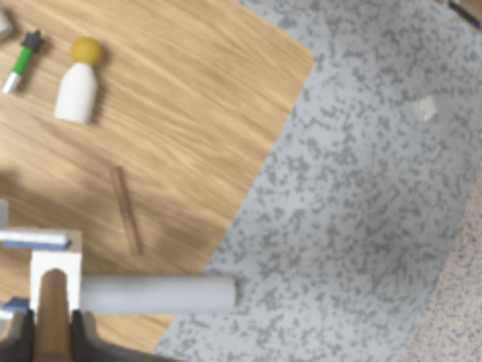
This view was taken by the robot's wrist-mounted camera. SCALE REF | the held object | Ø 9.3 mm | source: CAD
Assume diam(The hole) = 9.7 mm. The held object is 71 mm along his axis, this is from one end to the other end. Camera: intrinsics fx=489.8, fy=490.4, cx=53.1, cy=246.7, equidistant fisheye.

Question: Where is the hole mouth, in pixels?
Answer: (56, 280)
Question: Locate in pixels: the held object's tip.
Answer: (53, 282)
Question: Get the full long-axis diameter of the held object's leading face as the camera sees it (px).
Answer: 27
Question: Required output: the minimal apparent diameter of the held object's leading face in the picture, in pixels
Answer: 26
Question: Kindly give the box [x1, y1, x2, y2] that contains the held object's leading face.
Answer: [40, 268, 66, 295]
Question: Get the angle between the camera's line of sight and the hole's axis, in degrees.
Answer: 15
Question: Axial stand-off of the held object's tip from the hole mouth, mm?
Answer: Hard to tell at this size: roughly 9 to 29 mm. A closer look would help.
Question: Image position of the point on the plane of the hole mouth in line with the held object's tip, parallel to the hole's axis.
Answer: (56, 266)
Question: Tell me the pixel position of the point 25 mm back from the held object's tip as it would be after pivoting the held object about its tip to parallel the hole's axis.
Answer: (48, 304)
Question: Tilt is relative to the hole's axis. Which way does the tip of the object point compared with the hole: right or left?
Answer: Left
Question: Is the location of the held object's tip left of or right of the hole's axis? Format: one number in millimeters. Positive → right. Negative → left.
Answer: 0
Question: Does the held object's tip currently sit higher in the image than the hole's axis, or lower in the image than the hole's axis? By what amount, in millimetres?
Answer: 6 mm higher
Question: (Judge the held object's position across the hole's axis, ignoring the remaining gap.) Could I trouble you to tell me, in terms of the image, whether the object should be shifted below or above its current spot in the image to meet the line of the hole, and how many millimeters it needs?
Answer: Below, 6 mm
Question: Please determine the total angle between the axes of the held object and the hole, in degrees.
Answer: 3
